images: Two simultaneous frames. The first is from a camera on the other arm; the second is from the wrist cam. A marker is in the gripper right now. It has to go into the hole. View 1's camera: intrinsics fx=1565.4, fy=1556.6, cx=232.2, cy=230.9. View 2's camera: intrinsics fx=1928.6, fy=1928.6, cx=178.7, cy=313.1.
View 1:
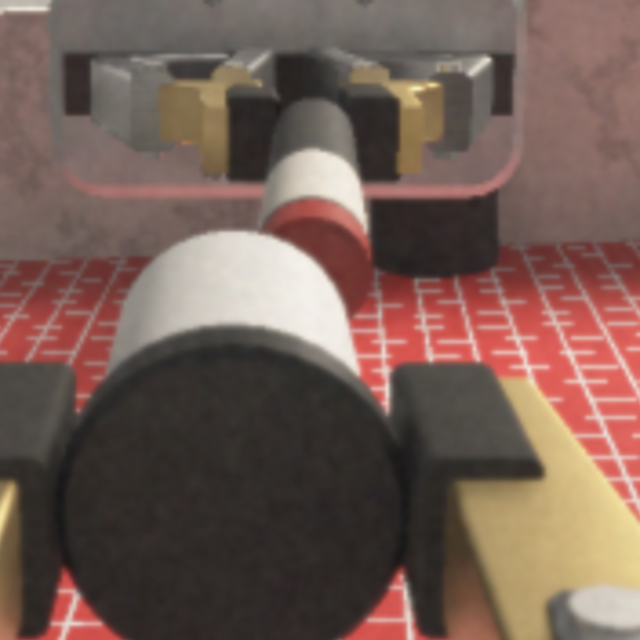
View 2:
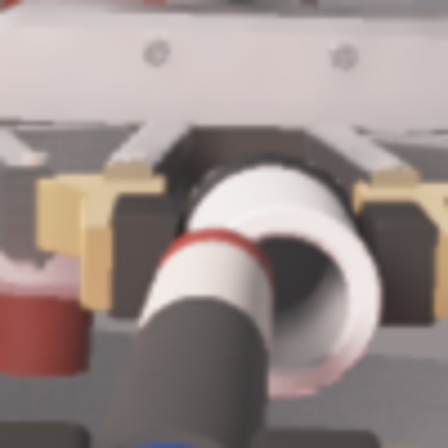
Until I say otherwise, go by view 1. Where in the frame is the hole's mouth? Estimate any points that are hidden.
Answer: [232, 342]
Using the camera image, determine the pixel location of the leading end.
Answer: [311, 278]
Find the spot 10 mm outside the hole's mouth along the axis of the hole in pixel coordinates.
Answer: [232, 313]
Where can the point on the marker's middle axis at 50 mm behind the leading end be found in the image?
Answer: [312, 182]
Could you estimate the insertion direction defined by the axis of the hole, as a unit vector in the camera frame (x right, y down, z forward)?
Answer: [0.00, 0.23, -0.97]
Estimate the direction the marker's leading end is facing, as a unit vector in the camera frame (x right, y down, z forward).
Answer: [-0.05, 0.22, -0.97]
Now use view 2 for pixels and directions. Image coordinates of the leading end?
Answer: [216, 280]
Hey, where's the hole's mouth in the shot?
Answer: [283, 303]
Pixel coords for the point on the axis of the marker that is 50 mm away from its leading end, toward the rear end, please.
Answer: [194, 389]
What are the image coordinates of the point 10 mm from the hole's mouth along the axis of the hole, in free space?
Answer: [288, 321]
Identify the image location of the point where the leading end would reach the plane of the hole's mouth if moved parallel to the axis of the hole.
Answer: [214, 266]
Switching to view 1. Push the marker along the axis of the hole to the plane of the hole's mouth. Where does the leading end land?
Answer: [316, 301]
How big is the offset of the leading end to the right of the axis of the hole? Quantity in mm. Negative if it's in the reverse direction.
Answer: 8.3
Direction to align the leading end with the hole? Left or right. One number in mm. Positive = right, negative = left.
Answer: -8.3
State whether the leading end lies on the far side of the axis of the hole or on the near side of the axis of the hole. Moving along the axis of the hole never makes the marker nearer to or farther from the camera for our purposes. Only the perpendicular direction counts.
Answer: near side
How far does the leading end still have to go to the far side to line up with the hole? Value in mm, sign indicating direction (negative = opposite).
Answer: 3.3
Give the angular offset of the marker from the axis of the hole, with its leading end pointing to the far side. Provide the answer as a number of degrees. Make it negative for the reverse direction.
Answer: 0
